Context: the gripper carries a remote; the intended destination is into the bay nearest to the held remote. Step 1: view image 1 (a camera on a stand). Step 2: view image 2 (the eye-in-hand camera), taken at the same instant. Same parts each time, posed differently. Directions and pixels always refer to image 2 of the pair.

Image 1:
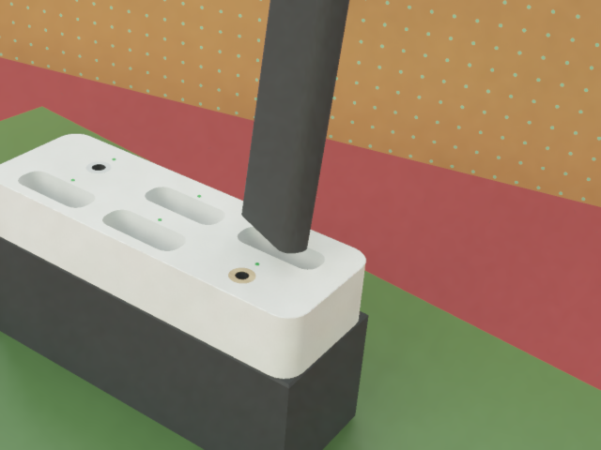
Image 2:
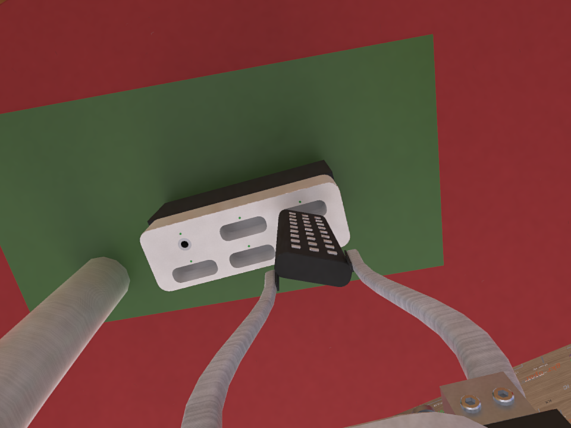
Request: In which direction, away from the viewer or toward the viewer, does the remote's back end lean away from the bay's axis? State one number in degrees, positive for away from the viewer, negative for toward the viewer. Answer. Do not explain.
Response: -7
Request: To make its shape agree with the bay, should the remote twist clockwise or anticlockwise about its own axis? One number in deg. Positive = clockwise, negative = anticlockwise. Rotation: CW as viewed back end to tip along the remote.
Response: -25

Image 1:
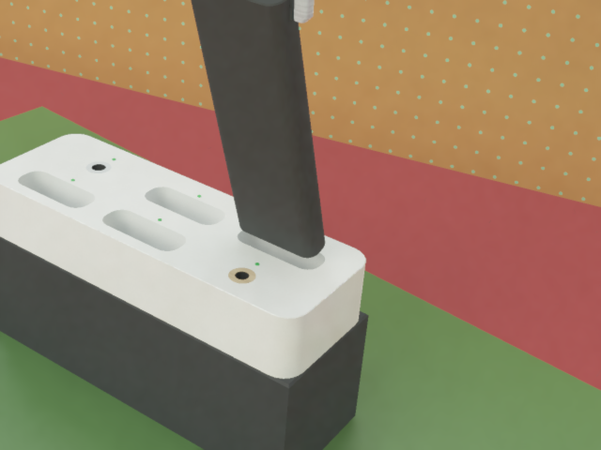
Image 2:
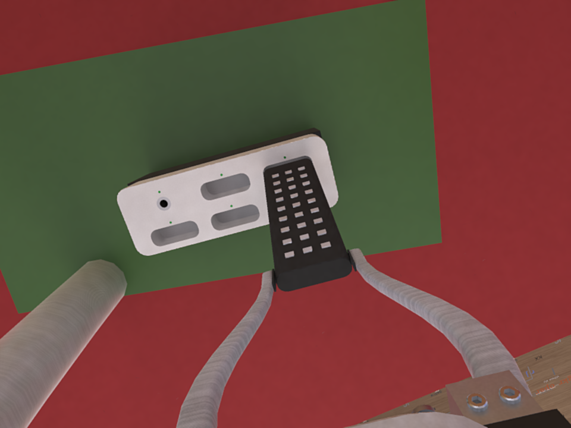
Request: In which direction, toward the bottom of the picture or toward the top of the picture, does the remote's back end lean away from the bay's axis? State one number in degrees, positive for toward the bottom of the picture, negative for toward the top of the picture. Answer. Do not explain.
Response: 17
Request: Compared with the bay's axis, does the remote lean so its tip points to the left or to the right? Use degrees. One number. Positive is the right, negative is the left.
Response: -5
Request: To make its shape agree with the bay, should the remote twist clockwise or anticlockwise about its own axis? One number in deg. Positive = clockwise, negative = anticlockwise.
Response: 0
